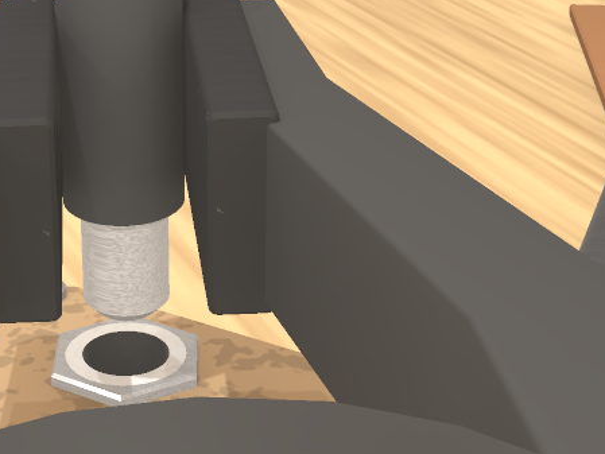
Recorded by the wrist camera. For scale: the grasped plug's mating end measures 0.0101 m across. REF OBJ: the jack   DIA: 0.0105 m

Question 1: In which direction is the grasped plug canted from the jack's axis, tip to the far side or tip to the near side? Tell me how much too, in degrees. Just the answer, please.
1° to the far side
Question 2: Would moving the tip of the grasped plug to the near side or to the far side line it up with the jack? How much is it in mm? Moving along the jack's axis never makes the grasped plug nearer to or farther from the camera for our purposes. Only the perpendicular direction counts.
1 mm to the far side
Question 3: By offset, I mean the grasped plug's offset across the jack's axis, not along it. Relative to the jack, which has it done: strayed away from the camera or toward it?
toward
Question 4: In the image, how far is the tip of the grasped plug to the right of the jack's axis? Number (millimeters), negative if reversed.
0
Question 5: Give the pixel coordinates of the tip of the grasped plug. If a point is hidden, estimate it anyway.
(126, 305)
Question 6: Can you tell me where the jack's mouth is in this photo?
(125, 353)
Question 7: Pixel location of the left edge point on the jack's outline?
(82, 354)
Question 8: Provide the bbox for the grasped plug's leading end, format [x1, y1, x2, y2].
[96, 290, 156, 320]
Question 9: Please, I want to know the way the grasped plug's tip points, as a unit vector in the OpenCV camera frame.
[0.03, 0.93, 0.37]
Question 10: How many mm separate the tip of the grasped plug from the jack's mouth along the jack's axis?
7 mm
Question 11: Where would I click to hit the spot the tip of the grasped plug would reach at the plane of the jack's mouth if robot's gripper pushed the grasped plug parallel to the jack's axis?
(128, 357)
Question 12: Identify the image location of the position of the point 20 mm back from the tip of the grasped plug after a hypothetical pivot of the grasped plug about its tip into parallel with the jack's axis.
(122, 149)
